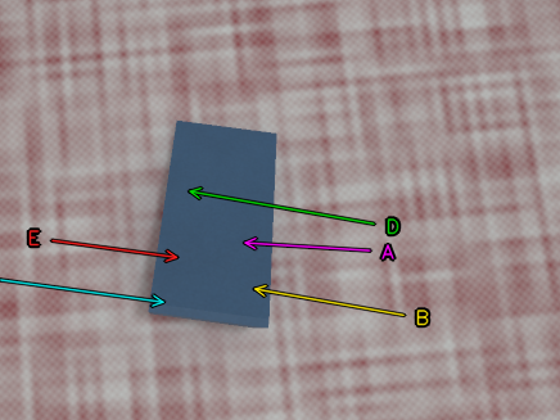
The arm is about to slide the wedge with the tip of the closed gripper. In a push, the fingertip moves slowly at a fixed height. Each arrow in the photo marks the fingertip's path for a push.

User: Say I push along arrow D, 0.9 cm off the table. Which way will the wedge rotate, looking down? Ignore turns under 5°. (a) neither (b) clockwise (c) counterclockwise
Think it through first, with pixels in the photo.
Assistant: The push goes from (374, 223) to (190, 191).
In the photo, it goes mostly left.
The center of mass is at (213, 245).
The push's line passes above the center of mass.
Pushing left, above the center of mass, turns it counterclockwise.
Answer: c
